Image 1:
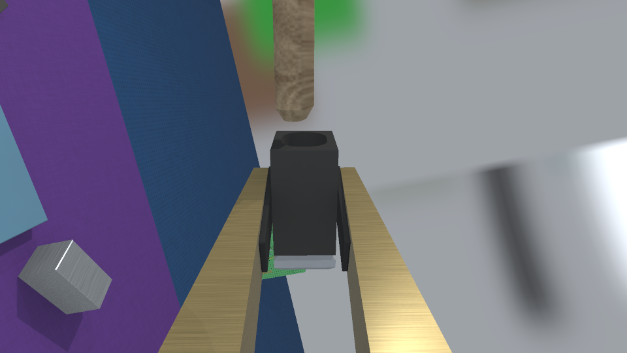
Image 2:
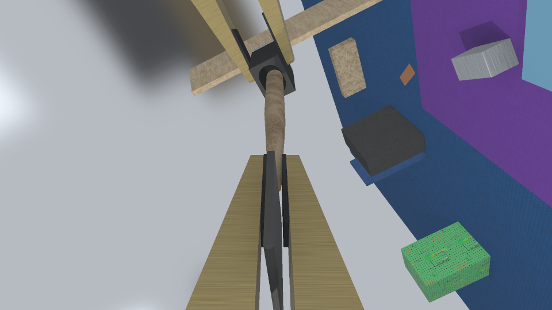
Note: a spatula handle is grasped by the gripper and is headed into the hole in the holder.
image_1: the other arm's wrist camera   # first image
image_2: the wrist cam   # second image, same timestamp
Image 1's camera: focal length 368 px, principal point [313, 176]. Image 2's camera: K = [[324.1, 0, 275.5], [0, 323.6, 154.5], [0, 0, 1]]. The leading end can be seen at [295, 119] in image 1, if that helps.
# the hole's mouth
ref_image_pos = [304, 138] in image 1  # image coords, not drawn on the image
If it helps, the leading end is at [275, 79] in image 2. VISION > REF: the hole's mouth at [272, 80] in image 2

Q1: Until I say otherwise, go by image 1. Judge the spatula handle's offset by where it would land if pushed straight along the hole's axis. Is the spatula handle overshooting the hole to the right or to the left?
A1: left
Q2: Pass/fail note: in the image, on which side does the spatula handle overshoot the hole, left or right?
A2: Left
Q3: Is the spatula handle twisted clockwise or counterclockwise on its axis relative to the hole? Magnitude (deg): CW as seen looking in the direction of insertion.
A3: clockwise, 22°
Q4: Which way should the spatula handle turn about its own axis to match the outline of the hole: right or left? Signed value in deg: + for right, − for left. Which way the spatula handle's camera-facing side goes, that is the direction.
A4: 22
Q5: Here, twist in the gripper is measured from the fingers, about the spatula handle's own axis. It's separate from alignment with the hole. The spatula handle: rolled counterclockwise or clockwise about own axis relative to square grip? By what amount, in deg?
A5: counterclockwise, 5°
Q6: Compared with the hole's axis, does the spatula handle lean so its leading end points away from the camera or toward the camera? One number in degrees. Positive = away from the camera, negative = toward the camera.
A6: 0
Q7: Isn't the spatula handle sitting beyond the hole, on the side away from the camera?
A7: No
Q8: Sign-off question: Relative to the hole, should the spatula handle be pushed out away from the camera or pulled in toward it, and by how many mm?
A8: Out away from the camera, 1.9 mm
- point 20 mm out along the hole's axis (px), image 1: [304, 76]
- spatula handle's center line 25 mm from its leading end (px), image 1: [294, 34]
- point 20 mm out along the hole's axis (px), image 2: [272, 93]
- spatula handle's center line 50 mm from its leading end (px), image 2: [275, 117]
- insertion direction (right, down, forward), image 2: [0.00, -0.56, 0.83]
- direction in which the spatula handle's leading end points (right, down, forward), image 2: [0.00, -0.56, 0.83]
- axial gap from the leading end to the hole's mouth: 6.9 mm
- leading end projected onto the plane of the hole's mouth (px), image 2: [275, 75]
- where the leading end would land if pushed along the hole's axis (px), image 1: [295, 140]
